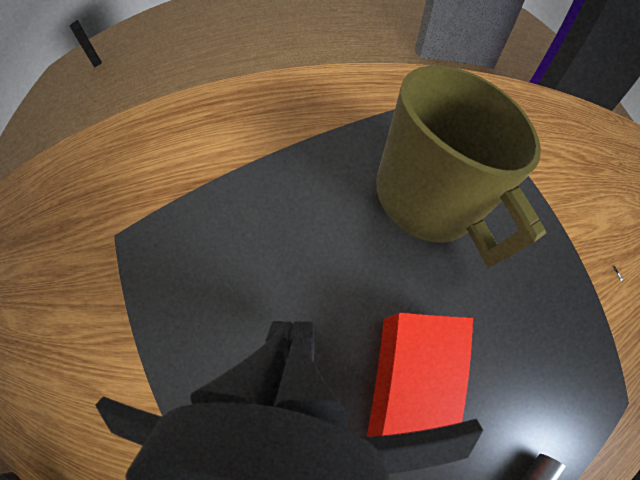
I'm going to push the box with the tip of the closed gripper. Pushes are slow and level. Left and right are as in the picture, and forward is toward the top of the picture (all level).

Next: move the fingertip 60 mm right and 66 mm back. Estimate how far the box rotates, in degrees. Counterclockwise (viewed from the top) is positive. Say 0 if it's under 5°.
36
